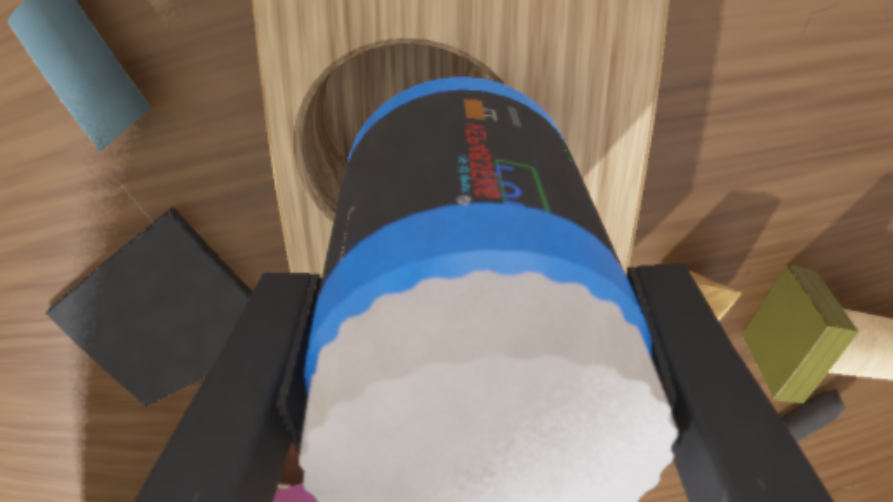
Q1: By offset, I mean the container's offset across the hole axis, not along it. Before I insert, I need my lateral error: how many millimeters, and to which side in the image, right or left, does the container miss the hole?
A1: 10.6 mm, right

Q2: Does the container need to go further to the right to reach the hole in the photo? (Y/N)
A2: N

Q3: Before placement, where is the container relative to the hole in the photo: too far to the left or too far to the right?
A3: It's too far to the right.

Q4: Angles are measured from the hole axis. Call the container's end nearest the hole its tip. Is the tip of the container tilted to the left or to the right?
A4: The tip is tilted to the left.

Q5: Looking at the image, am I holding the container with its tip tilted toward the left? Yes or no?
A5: Yes

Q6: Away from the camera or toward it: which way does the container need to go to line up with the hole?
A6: toward

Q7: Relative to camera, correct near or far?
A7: Near

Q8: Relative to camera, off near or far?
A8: Far
